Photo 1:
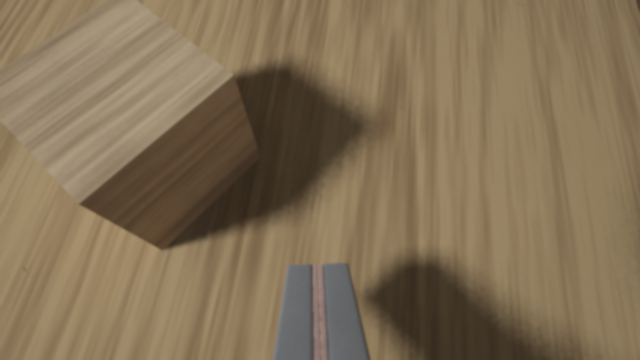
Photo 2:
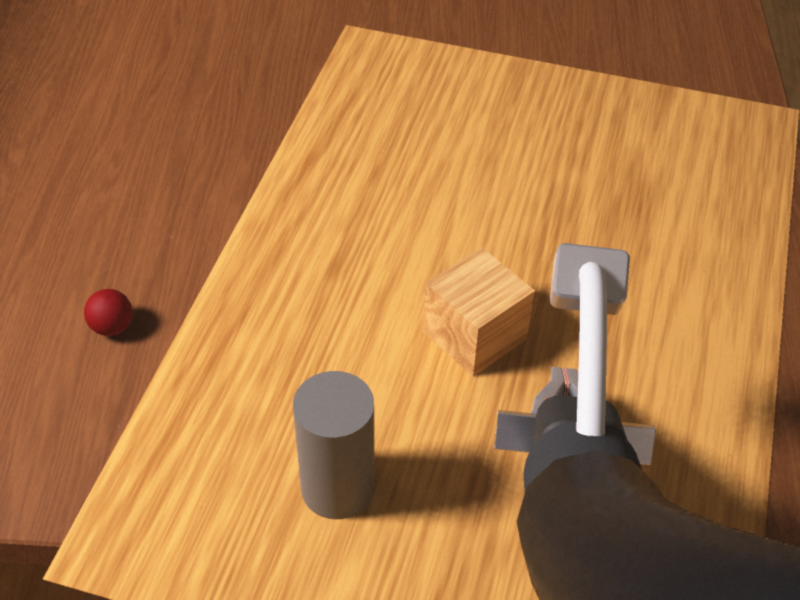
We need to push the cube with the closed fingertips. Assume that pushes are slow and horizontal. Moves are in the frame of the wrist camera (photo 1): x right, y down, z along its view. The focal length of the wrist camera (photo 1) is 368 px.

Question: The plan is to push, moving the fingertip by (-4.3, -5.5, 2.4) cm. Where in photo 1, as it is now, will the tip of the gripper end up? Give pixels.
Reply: (192, 107)

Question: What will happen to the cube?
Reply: It slides, and turns counterclockwise by about 30° (seen from above).

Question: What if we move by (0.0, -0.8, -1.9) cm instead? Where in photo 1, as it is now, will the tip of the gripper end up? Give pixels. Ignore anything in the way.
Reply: (318, 276)

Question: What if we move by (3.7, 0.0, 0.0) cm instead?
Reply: (450, 288)

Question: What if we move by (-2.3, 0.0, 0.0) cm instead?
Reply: (237, 288)

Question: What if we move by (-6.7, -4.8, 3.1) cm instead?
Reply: (133, 131)

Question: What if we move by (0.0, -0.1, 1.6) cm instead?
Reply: (318, 269)
